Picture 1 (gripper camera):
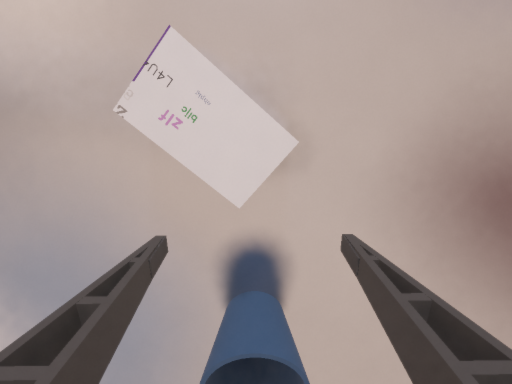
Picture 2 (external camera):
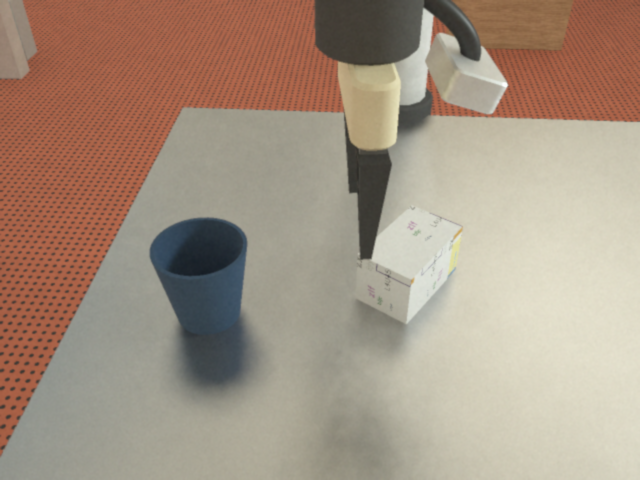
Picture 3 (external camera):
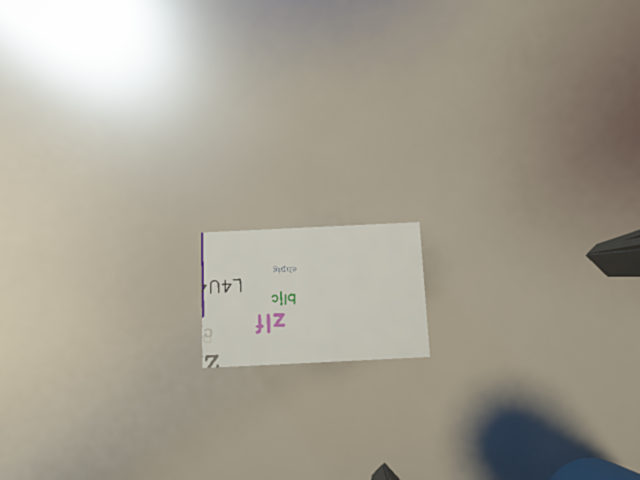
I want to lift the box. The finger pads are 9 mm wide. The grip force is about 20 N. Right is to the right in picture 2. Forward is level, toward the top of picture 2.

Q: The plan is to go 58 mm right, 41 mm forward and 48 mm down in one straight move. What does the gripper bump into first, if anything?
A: The box
